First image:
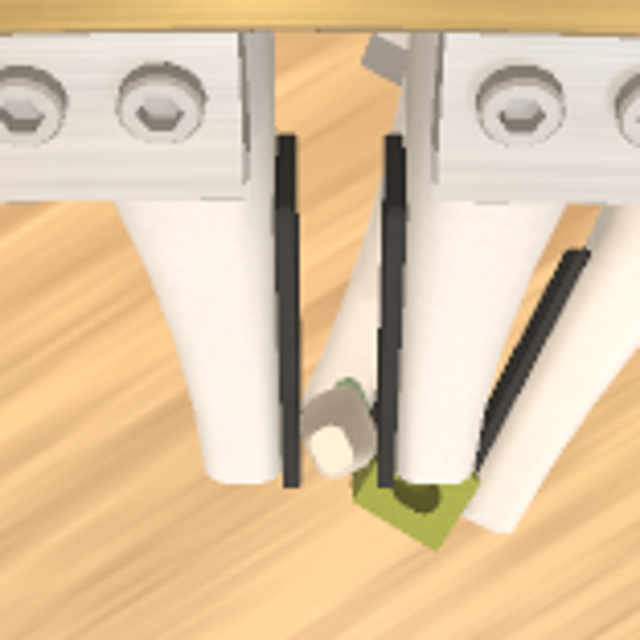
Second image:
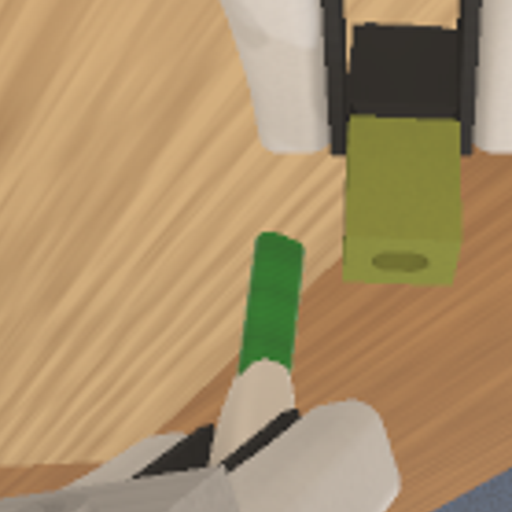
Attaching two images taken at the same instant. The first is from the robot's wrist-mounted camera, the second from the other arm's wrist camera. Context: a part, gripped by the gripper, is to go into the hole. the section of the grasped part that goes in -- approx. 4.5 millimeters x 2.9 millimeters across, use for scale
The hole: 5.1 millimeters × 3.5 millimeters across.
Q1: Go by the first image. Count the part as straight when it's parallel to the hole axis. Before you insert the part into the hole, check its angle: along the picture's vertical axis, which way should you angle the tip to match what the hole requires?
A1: Up
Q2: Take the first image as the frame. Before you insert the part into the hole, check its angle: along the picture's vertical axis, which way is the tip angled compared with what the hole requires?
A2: Down
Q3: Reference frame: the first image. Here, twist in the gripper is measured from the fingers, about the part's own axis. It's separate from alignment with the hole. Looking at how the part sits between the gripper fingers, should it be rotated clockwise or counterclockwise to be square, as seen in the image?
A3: Clockwise
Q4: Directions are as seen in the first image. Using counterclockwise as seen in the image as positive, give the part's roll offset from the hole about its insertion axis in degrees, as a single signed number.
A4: -33
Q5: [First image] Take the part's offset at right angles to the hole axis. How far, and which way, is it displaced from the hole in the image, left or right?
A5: 6 mm left
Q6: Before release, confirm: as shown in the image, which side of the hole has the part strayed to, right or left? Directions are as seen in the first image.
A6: Left
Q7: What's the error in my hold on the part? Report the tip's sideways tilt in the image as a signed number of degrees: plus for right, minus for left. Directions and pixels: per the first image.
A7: 3°
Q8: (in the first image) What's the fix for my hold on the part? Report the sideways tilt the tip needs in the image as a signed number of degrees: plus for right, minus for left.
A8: -3°
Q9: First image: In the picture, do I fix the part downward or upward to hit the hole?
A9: Fix it downward in the picture.
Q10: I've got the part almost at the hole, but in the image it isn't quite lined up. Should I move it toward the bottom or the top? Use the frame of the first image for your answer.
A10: bottom
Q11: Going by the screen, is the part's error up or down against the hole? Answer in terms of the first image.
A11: The error is up on the screen.
